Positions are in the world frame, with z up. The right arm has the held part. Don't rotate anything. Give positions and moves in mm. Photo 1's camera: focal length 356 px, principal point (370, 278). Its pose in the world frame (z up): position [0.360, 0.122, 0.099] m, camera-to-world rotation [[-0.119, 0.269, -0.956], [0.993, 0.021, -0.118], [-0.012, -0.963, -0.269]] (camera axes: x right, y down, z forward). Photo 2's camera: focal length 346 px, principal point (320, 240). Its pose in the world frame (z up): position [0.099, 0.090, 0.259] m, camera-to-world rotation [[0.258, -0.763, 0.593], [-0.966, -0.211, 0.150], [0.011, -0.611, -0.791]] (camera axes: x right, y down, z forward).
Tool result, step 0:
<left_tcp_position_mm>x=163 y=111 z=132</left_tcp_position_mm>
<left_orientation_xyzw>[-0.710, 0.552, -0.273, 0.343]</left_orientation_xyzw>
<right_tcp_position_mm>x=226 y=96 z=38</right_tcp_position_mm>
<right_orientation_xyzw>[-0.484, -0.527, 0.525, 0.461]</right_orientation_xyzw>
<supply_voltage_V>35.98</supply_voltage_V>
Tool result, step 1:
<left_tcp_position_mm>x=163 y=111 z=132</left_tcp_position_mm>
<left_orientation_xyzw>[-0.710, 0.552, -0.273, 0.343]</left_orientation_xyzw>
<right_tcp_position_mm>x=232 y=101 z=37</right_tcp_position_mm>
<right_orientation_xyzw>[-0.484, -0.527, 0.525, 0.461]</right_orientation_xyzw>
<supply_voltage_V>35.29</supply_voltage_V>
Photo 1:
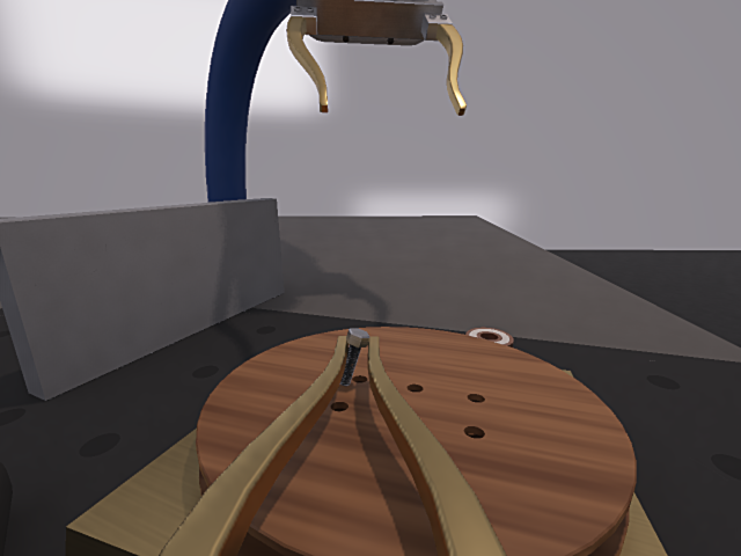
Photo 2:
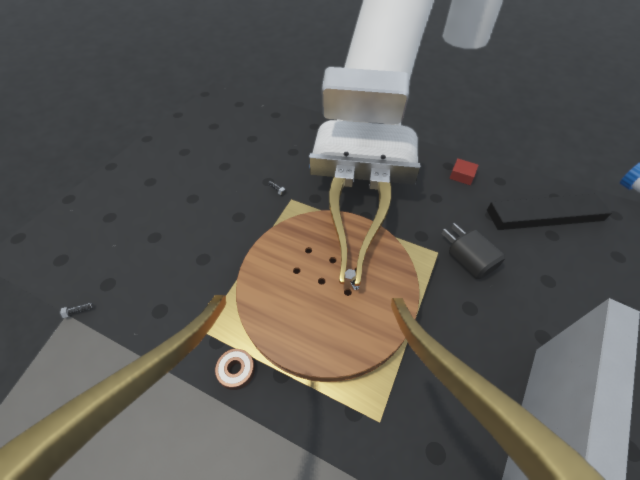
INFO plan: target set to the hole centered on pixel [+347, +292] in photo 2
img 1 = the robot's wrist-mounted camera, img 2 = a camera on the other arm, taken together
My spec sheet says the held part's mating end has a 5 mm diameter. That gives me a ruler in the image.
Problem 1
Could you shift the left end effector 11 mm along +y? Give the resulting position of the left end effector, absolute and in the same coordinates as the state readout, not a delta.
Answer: x=163 y=122 z=132
